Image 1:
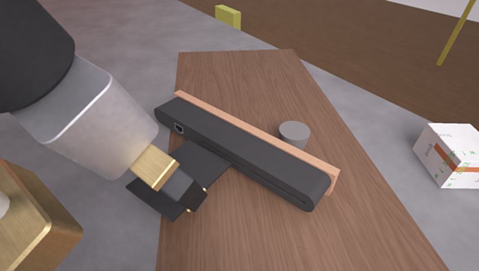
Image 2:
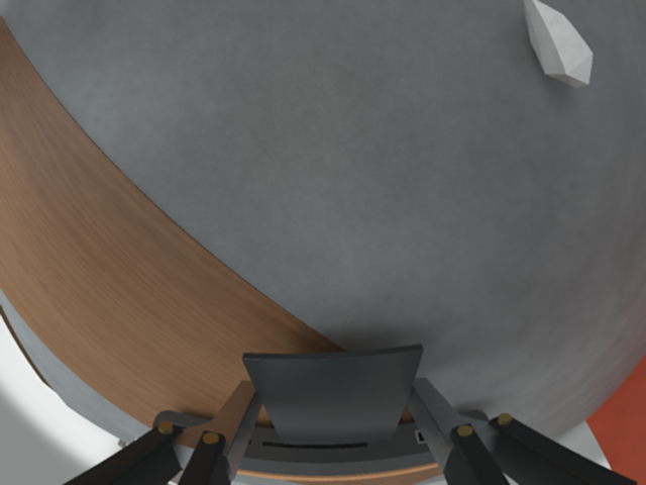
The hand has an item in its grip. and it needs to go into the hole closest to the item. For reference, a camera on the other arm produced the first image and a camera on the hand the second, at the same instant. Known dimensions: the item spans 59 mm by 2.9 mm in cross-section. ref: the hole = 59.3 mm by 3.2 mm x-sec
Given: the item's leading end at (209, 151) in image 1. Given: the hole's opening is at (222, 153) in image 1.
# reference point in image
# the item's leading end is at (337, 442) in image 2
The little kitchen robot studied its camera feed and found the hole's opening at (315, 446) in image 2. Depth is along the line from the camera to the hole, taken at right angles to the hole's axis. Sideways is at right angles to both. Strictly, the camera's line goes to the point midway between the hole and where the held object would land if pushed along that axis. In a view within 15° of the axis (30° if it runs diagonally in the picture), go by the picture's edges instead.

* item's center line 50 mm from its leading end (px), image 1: (174, 181)
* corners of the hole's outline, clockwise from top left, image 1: (201, 140), (244, 166), (244, 168), (201, 142)
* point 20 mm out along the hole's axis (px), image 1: (208, 164)
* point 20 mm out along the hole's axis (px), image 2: (314, 433)
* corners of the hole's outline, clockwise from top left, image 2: (263, 440), (367, 441), (367, 446), (262, 445)
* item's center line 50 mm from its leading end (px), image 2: (335, 401)
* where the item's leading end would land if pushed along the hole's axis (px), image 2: (337, 445)
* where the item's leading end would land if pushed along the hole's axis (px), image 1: (213, 148)

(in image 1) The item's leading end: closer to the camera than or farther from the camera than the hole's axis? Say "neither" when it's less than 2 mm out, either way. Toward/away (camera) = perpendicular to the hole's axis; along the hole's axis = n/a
farther

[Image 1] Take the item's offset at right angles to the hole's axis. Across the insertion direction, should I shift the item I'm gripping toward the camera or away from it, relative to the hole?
I should shift it toward the camera.

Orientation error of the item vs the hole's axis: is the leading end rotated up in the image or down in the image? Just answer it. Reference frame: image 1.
up

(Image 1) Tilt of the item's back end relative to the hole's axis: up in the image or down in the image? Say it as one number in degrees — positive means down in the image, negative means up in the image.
2

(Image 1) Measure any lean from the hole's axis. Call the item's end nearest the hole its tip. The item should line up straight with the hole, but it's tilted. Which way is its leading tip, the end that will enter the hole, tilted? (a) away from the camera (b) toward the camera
a

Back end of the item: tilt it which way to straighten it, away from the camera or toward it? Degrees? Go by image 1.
Away from the camera, 3°

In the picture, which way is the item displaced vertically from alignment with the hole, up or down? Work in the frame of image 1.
Up

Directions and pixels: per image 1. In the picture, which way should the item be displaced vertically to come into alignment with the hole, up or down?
Down

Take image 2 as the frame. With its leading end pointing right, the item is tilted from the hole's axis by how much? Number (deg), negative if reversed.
4

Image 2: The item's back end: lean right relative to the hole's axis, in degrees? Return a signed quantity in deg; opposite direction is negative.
-4
